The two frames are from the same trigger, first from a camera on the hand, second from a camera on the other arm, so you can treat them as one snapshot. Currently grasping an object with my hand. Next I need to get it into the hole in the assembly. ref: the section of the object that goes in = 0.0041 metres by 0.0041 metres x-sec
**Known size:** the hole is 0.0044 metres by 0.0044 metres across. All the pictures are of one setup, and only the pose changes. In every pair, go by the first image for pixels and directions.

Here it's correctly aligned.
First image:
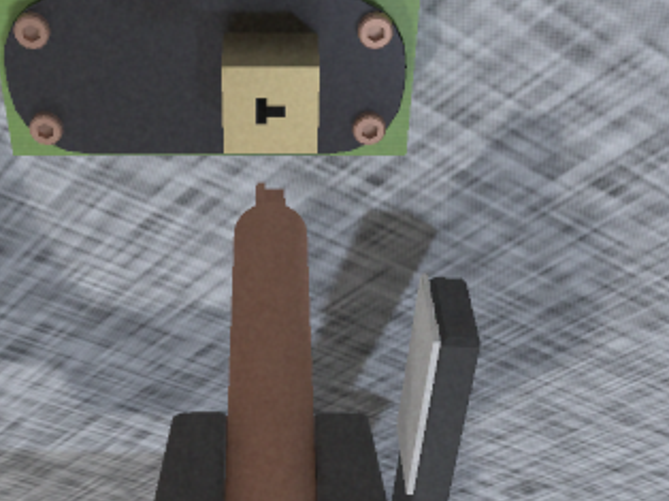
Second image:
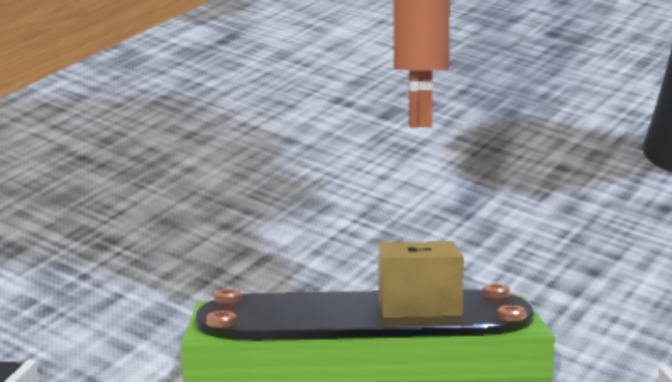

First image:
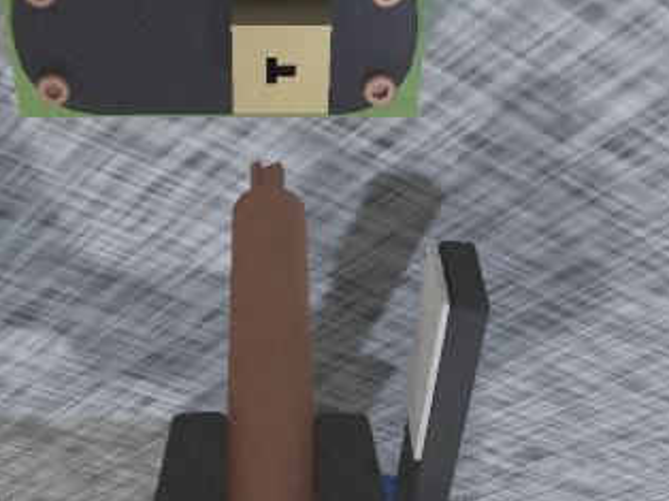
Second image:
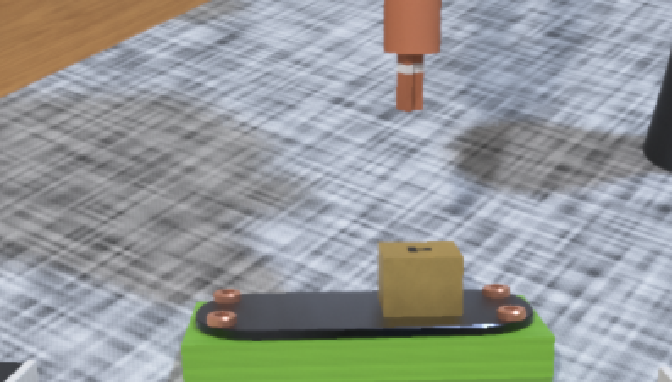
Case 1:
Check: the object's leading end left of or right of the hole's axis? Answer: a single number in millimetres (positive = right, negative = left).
-1.9
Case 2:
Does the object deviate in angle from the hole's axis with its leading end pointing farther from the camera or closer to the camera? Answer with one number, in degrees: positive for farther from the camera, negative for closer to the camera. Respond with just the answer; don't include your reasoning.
-3.5
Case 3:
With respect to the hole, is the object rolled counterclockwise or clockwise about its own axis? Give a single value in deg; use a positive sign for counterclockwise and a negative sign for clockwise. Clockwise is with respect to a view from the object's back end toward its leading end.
21.0
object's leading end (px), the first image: (269, 169)
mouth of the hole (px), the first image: (280, 70)
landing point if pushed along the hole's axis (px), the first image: (269, 75)
